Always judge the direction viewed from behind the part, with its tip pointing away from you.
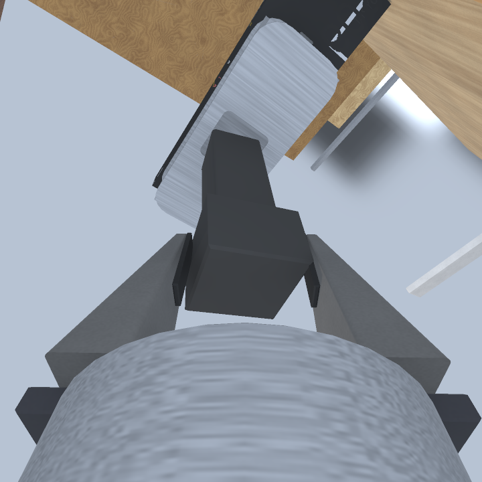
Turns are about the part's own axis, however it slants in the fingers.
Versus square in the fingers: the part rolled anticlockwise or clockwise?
clockwise
